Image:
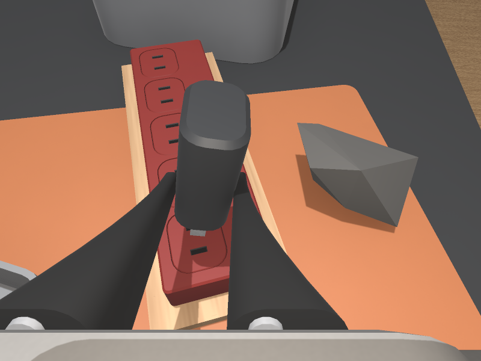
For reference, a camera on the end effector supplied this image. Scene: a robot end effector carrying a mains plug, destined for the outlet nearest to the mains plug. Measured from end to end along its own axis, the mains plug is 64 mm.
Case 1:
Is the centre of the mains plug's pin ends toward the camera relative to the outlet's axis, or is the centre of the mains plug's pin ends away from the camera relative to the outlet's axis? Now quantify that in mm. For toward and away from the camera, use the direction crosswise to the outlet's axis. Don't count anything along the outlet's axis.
0 mm
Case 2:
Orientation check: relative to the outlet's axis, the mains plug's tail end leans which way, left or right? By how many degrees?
right, 10 degrees
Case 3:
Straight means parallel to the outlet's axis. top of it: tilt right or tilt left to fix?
left
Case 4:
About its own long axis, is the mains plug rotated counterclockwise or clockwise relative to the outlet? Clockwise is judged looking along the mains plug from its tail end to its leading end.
clockwise
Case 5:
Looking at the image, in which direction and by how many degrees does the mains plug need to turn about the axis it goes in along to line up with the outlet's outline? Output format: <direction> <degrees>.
counterclockwise 15
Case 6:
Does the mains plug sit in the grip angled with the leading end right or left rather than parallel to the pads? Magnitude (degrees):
left, 10 degrees
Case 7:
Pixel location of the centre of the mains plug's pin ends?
(198, 221)
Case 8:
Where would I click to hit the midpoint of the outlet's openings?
(196, 238)
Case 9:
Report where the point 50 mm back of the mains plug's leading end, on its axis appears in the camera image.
(211, 141)
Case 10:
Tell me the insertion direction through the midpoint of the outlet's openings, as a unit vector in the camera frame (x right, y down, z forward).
[-0.01, 0.58, 0.82]
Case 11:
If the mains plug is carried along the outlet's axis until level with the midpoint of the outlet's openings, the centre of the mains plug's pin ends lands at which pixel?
(201, 236)
